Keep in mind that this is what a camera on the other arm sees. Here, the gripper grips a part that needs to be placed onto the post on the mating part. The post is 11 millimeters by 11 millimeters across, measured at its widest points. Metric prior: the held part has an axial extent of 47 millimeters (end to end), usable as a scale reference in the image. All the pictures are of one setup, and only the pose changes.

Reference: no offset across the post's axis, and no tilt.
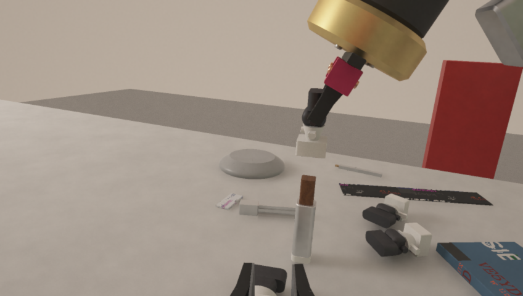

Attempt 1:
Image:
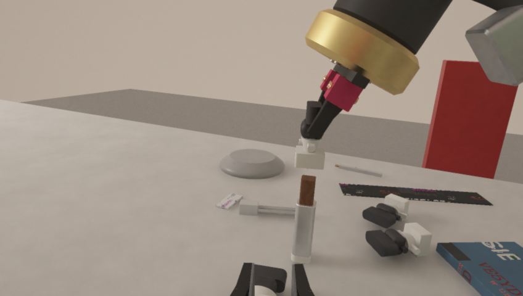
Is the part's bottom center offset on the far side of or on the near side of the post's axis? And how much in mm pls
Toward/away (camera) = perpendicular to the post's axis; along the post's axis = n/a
4 mm to the far side
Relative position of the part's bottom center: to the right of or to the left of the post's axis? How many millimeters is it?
1 mm left
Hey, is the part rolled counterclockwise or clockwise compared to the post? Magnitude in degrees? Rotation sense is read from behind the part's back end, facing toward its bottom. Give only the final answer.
5° counterclockwise
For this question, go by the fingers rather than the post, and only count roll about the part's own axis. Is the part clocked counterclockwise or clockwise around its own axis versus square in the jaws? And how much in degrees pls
0°
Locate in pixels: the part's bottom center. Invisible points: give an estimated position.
(308, 164)
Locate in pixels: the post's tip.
(308, 177)
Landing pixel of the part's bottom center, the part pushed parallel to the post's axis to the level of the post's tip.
(307, 176)
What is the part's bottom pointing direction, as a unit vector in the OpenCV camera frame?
[-0.05, 0.96, 0.29]

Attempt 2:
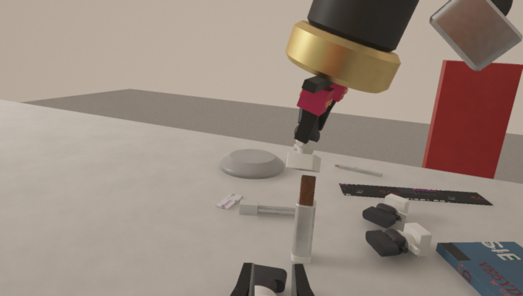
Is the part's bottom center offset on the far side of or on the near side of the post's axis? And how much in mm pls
0 mm
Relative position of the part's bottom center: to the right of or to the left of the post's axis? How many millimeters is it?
5 mm left
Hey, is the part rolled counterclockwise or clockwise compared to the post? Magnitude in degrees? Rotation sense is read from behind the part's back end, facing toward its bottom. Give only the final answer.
13° clockwise
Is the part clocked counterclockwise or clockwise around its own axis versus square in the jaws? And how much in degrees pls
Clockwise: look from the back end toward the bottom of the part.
1° counterclockwise
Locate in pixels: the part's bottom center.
(302, 169)
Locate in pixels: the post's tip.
(308, 177)
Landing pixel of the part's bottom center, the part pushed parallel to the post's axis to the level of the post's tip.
(302, 177)
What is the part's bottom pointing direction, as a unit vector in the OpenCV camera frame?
[-0.14, 0.98, -0.11]

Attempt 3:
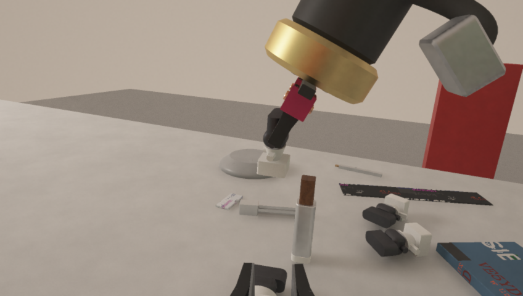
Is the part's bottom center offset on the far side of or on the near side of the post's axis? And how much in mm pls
2 mm to the far side
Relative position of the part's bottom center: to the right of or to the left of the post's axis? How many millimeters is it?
28 mm left
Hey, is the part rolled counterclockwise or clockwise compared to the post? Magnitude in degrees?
2° clockwise
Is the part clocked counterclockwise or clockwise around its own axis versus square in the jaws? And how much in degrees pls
5° clockwise
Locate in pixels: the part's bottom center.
(273, 170)
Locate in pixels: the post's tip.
(308, 177)
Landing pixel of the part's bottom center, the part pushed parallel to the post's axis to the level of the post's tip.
(273, 174)
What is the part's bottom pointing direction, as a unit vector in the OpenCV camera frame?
[-0.06, 0.93, 0.36]
